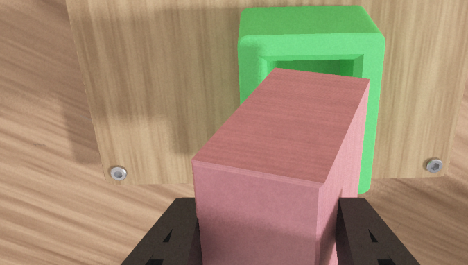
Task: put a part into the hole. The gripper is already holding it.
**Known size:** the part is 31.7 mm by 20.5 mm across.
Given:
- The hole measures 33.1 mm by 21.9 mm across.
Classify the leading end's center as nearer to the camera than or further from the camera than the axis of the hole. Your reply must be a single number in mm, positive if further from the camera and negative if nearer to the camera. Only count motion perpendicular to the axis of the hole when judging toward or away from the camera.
-5.5
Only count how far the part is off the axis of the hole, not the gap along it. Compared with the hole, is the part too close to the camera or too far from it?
Too close
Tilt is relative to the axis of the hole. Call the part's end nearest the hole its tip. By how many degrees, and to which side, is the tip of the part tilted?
19.3° to the right
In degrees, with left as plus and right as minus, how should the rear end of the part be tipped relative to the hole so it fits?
-19.3°
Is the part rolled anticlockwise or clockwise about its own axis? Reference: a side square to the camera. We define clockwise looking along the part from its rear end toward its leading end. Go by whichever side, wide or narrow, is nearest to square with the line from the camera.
anticlockwise
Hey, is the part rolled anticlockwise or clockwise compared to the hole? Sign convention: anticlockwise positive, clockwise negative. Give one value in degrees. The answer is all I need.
-0.8
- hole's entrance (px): (309, 122)
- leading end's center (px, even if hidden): (318, 138)
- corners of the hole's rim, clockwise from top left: (267, 63), (355, 61), (346, 174), (269, 176)
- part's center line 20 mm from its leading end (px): (293, 184)
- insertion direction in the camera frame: [-0.02, -0.52, 0.85]
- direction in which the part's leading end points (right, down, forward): [0.32, -0.50, 0.81]
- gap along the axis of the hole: 19.1 mm
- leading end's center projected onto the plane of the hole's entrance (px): (310, 103)
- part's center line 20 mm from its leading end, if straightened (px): (328, 187)
